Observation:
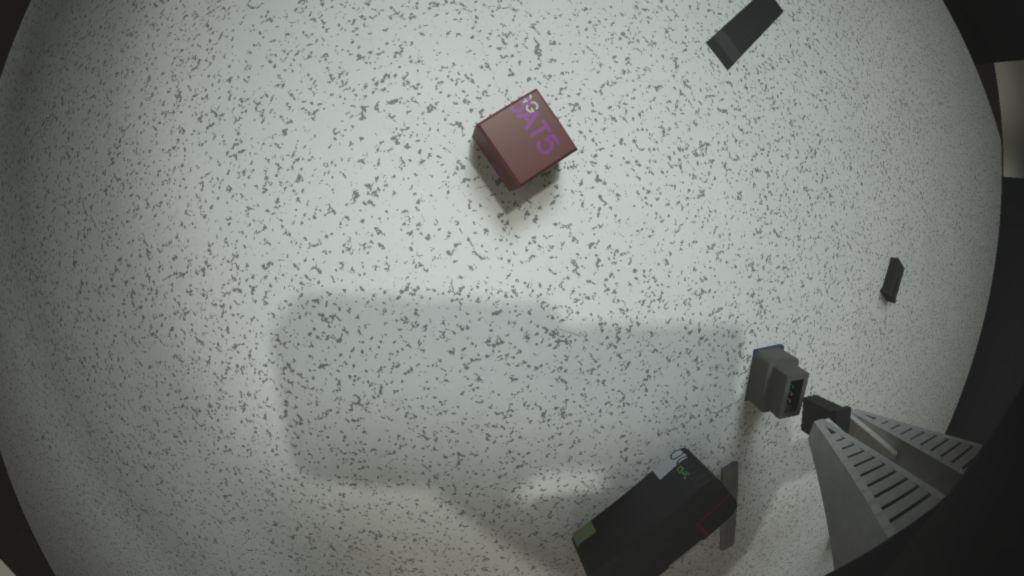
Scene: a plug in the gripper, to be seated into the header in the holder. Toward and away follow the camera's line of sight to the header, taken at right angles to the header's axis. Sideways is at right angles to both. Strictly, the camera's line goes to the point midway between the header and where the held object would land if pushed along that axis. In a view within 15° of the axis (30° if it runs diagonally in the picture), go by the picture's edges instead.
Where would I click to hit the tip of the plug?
(807, 412)

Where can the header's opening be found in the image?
(794, 396)

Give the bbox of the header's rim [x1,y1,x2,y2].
[783, 378, 804, 413]

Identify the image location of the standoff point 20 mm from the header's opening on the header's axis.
(832, 426)

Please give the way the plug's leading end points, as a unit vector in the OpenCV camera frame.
[0.16, 0.00, 0.99]

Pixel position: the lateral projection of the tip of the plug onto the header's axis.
(803, 403)

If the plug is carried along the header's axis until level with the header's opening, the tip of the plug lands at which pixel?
(798, 404)

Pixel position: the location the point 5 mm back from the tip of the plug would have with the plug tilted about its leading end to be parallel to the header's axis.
(817, 419)

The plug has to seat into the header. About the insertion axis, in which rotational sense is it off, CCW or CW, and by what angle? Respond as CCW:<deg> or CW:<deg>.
CCW:5

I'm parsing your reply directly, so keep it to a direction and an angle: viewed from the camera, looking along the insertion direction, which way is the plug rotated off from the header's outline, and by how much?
counterclockwise 5°

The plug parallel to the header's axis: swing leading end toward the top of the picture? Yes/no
Yes

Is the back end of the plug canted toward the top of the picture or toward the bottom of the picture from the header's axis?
Up

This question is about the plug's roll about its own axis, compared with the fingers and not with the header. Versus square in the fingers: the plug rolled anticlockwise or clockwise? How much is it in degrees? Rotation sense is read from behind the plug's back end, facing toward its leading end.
Anticlockwise, 4°

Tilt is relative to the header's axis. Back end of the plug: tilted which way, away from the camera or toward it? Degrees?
Toward the camera, 12°

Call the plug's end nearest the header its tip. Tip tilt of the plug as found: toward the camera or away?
As found, the tip is tilted 12° away from the camera.

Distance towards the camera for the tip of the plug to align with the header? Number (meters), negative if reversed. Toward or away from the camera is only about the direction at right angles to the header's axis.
0.0042

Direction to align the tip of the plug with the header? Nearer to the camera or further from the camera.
Nearer
